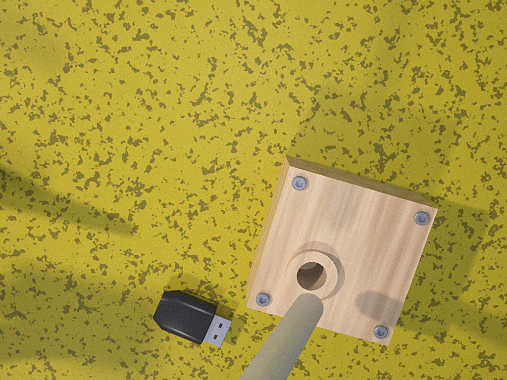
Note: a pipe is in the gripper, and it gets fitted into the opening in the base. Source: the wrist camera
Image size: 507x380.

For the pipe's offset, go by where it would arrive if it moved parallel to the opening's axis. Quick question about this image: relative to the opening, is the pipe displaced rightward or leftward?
It's displaced leftward.
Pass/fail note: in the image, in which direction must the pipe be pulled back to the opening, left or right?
Right
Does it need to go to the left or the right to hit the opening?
right
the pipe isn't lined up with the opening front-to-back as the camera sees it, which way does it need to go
forward, toward the camera
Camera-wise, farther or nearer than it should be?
Farther
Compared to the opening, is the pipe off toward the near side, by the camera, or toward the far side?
Toward the far side, 2.4 mm.
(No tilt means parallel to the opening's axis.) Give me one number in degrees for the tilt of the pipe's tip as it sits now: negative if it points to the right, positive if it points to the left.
-17.1°
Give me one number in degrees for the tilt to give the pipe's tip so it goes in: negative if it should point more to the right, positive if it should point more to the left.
+17.1°
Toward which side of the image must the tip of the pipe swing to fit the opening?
Left
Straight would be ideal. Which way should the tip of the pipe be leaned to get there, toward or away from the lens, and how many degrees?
Toward the lens, 6.2°
